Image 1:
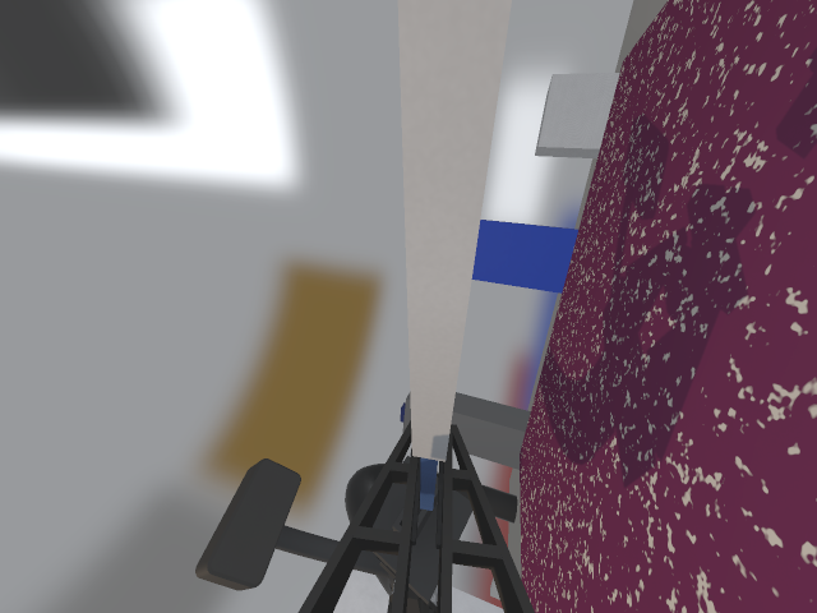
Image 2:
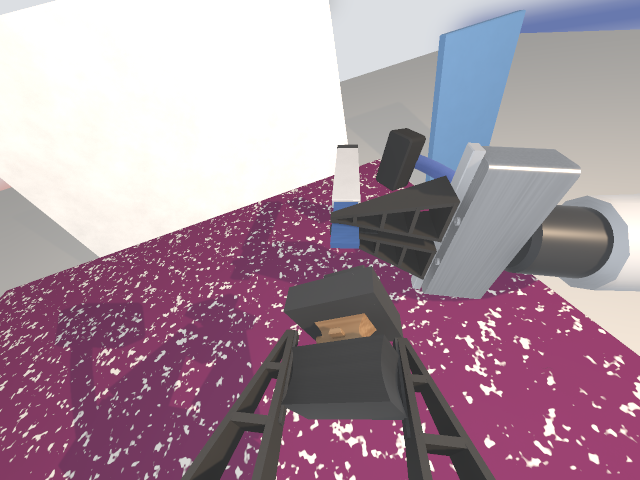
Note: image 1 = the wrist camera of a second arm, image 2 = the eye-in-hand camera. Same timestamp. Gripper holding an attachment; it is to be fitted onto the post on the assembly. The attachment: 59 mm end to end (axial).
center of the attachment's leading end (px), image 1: (416, 506)
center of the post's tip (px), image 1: (429, 481)
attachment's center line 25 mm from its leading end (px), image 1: (416, 523)
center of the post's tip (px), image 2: (344, 245)
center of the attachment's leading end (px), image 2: (346, 274)
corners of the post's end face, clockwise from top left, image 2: (330, 242), (359, 243), (359, 248), (330, 247)
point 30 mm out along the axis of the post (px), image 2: (343, 286)
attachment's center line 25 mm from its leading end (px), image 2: (345, 319)
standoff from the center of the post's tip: 26 mm
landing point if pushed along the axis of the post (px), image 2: (347, 240)
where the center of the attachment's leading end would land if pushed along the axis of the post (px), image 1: (416, 483)
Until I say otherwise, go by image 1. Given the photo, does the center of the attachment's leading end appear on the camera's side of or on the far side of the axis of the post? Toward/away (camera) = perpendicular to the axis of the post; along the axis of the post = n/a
camera's side
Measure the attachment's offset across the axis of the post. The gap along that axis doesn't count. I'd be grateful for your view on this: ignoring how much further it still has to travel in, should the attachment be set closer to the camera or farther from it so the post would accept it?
farther
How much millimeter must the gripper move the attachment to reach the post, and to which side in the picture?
5 mm to the right
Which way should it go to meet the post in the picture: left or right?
Right
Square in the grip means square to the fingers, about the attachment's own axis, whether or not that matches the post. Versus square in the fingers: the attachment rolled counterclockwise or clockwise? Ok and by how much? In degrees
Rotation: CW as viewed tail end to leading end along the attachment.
25° counterclockwise
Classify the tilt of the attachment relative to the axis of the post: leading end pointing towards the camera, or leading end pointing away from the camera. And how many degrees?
0°
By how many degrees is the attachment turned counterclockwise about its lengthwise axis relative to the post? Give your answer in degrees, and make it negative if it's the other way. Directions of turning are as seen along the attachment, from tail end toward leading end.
+25
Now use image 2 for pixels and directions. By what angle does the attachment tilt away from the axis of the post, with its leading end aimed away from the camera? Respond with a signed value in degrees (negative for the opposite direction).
0
